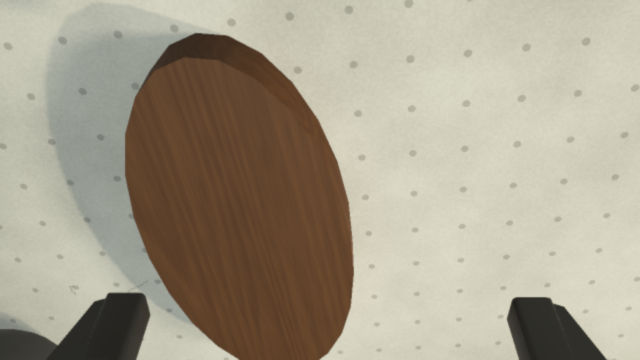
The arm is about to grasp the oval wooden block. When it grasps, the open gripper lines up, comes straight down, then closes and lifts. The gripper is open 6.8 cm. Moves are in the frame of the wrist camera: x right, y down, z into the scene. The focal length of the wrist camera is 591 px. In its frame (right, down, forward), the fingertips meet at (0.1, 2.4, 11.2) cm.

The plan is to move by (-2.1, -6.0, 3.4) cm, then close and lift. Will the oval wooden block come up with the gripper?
No

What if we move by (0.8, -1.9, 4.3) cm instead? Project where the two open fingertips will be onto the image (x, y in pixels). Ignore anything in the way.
(225, 196) and (485, 199)
